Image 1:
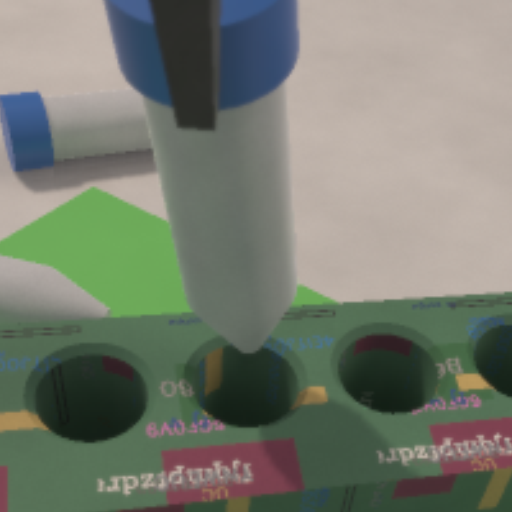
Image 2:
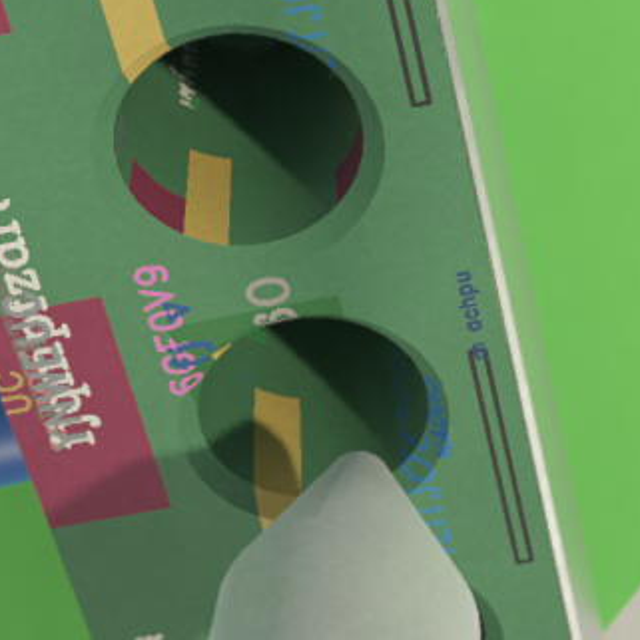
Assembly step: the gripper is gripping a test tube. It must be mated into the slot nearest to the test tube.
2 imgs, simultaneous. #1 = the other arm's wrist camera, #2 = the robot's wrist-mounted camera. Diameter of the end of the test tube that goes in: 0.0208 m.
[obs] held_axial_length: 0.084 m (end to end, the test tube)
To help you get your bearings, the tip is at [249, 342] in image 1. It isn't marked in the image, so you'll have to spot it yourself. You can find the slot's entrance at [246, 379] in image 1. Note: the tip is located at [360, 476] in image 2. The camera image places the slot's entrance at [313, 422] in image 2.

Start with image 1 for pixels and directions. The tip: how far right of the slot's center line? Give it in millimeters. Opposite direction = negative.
0
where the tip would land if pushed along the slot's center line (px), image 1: [247, 364]

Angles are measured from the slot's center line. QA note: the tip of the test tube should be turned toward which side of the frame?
Left
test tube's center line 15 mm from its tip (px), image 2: [349, 593]

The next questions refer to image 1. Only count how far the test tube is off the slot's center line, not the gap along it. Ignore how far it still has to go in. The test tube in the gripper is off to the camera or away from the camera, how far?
Away from the camera, 4 mm.

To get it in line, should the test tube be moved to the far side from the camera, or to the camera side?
To the camera side, 4 mm.
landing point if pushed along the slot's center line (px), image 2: [356, 422]
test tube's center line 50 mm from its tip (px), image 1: [223, 159]
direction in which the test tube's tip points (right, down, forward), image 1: [-0.02, 0.50, 0.86]
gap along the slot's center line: 7 mm
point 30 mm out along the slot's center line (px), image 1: [254, 274]

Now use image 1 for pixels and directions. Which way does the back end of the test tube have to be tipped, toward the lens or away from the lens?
Away from the lens

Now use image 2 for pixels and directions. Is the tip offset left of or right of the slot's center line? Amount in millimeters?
right, 4 mm

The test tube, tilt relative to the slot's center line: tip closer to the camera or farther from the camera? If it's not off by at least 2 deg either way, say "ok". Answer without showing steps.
farther

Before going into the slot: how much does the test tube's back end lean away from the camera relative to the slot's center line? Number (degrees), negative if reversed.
-7
